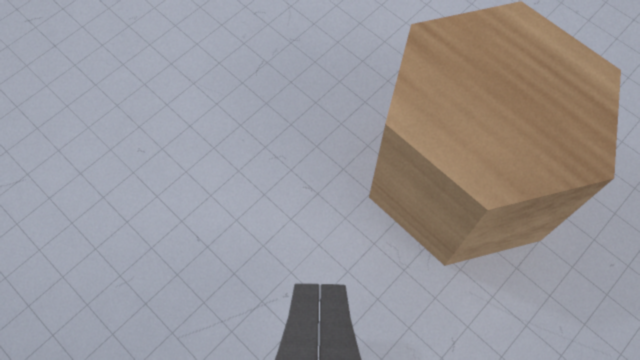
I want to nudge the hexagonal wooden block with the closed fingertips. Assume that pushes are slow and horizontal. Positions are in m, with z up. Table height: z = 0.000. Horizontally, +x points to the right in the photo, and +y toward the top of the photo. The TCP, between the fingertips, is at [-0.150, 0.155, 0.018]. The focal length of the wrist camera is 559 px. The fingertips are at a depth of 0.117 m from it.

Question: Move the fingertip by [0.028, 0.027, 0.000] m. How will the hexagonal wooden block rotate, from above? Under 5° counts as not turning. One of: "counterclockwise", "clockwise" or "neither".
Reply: neither
